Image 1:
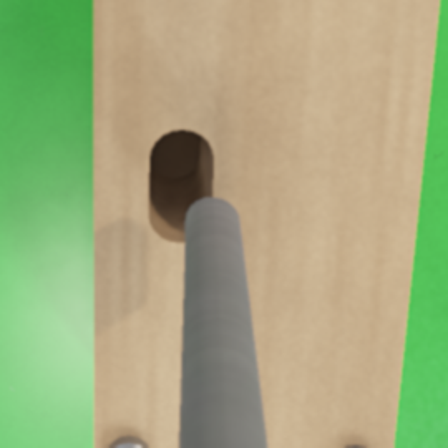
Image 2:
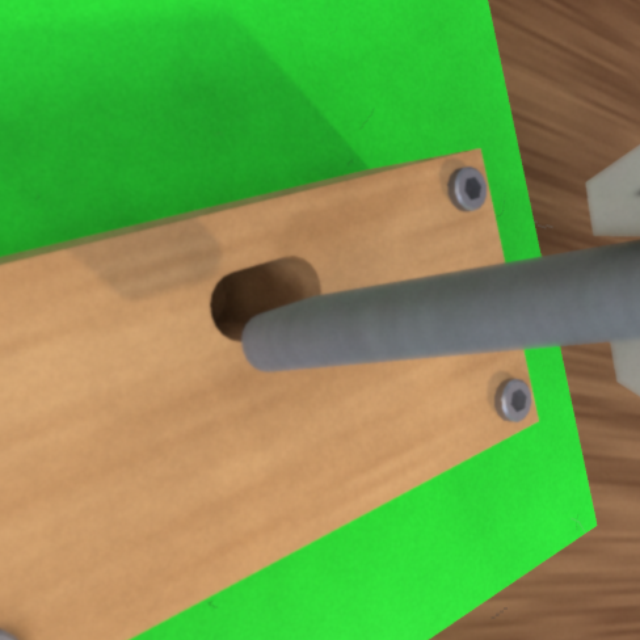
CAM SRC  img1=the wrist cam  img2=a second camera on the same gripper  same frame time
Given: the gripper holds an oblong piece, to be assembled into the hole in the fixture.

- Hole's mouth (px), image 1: (180, 187)
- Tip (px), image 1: (211, 251)
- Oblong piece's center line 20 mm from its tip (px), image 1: (215, 344)
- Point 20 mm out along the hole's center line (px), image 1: (189, 257)
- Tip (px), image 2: (295, 332)
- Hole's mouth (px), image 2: (267, 297)
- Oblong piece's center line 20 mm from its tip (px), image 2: (401, 318)
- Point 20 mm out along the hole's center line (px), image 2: (365, 292)
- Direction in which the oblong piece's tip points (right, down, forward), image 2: [-0.70, 0.11, 0.71]
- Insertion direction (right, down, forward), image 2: [-0.71, 0.04, 0.70]
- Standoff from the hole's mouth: 10.4 mm
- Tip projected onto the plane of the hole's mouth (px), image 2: (247, 333)
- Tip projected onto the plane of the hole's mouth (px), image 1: (205, 215)

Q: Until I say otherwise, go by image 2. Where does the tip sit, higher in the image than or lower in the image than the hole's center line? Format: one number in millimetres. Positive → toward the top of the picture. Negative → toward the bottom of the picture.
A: -4.4

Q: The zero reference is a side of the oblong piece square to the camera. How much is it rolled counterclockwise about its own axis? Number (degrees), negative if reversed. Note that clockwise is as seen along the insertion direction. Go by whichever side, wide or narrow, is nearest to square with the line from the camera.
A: +10

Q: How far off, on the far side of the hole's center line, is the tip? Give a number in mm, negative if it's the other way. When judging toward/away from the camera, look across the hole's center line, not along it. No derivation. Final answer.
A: -3.2

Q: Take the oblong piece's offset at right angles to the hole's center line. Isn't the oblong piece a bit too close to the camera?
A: Yes

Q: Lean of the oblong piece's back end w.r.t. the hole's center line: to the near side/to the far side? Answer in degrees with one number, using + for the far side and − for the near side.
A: -1

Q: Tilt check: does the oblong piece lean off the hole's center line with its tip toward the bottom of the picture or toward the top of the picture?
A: Down

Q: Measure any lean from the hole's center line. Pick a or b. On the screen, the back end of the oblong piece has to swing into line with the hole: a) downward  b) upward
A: a
